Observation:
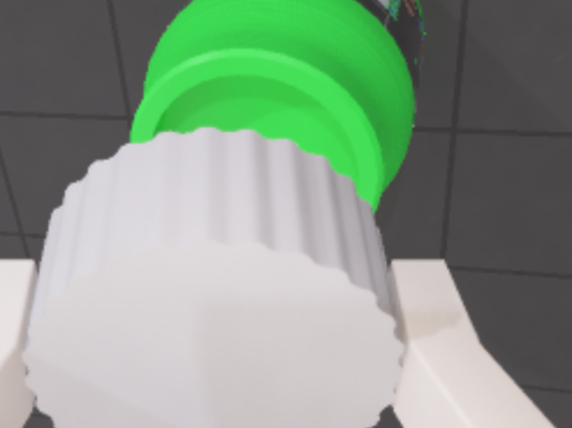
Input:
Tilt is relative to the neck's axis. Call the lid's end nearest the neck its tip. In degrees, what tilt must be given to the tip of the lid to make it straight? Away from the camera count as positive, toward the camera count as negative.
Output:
+2°
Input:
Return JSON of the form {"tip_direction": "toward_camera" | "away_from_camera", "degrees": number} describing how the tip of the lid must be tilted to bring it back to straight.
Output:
{"tip_direction": "away_from_camera", "degrees": 2}
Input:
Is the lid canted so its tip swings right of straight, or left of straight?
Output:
Left
